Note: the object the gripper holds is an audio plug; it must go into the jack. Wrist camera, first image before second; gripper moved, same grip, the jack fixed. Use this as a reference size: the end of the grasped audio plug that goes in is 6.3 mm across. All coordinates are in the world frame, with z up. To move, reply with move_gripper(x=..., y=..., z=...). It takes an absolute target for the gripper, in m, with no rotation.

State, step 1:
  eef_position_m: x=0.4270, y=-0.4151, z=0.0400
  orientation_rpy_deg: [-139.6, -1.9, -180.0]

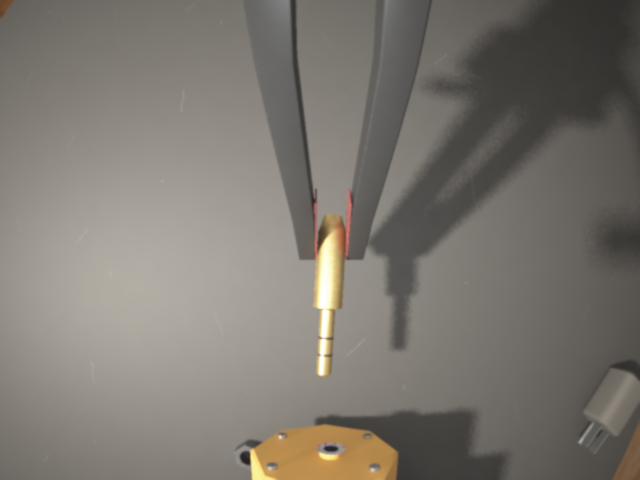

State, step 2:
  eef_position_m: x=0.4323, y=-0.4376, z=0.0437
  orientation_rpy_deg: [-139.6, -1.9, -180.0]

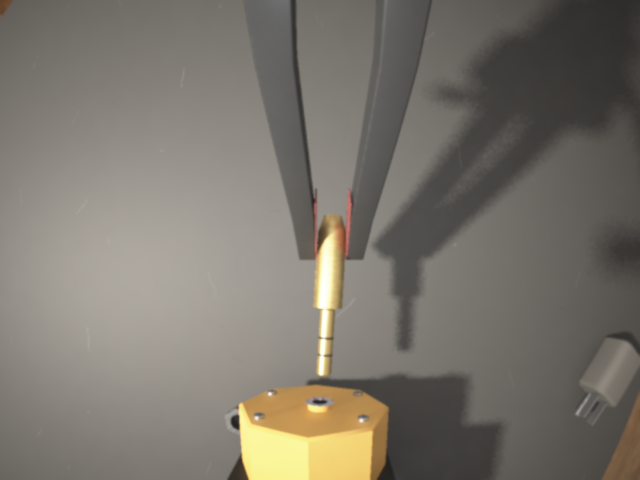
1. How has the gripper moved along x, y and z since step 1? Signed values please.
x=0.0053, y=-0.0225, z=0.0037

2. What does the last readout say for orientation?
[-139.6, -1.9, -180.0]
